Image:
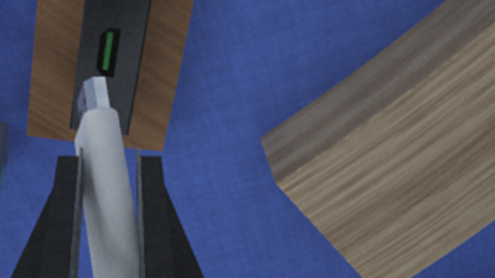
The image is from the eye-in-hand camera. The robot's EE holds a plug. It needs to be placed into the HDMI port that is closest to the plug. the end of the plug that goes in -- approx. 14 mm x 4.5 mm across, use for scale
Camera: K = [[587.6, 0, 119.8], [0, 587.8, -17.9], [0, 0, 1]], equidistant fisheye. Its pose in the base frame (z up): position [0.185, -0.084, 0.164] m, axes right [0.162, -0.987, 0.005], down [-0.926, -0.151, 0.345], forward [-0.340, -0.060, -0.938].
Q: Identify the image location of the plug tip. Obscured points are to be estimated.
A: (89, 91)
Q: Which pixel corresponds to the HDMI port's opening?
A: (107, 52)
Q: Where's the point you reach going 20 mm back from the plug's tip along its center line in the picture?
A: (101, 170)
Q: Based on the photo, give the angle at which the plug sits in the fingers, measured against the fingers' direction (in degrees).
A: 28.9
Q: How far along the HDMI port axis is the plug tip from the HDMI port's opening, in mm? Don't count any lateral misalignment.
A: 21.3 mm
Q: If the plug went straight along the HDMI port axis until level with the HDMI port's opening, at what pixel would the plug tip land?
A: (93, 50)
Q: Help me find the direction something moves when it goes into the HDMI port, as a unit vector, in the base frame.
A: [0.00, 0.00, -1.00]
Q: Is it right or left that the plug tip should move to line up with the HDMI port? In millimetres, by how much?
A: 4.0 mm right
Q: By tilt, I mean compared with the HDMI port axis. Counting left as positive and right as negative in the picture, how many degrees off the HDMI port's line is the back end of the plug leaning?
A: -10.6°
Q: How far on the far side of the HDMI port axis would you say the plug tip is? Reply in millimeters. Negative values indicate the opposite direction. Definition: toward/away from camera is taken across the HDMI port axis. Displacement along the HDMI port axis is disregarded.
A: -0.6
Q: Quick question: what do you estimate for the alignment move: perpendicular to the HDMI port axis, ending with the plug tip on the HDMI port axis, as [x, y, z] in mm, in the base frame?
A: [-0.2, -4.0, 0.0]
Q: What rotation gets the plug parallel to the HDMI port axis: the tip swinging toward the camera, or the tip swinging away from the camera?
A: Away
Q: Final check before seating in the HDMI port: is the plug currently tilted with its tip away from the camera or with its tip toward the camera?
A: It is tilted with its tip 31.0° toward the camera.
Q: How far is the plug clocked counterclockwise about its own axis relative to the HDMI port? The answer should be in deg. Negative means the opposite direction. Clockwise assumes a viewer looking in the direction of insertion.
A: -1.6
